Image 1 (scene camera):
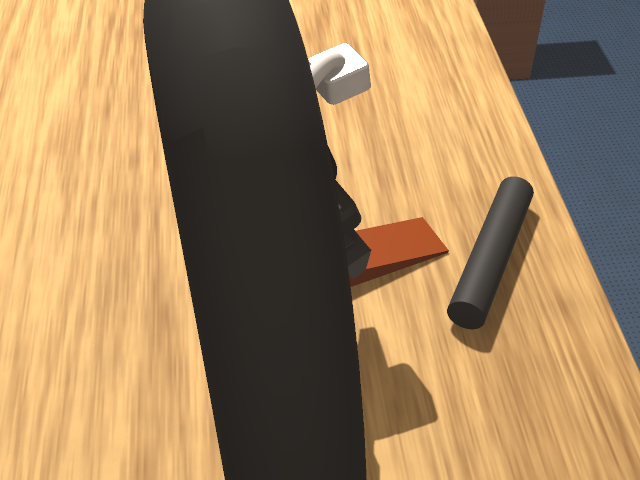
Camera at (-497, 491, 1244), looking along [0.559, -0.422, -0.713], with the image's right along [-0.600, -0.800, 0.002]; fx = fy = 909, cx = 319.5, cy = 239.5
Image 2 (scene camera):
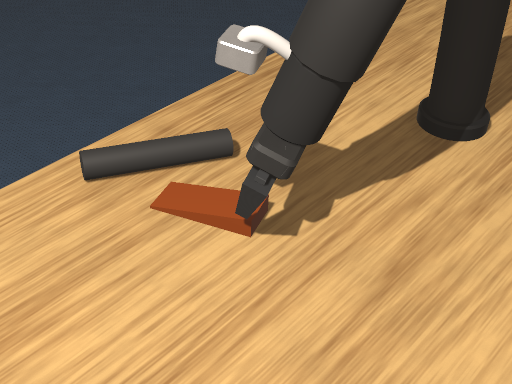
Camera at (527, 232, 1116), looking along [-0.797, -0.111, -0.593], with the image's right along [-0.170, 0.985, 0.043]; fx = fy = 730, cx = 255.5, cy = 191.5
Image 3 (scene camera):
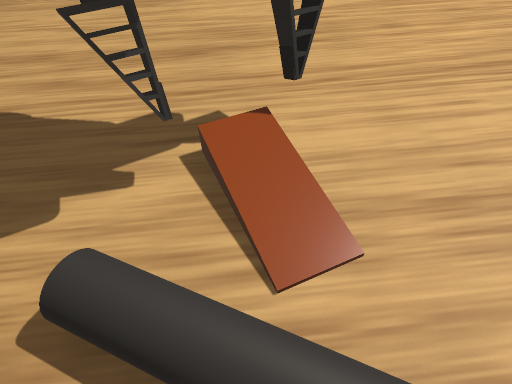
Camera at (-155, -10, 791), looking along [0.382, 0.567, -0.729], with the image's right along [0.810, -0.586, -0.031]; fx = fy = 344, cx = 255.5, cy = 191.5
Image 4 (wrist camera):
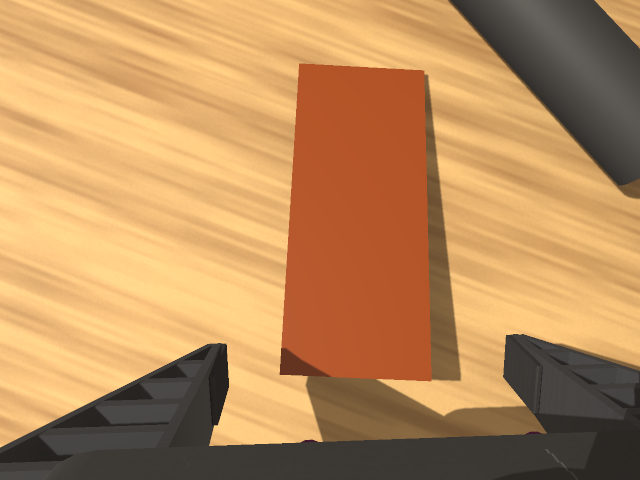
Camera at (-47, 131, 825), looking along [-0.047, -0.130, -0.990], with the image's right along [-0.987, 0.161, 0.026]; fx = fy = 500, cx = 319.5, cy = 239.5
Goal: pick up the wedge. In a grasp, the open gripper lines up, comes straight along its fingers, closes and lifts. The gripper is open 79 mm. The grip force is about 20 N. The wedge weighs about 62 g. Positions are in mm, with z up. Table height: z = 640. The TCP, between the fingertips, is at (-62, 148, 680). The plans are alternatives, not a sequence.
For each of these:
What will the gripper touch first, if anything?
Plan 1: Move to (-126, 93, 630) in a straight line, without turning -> The wedge
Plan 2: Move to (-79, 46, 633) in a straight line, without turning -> The table
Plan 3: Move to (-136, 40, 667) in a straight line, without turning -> The rod
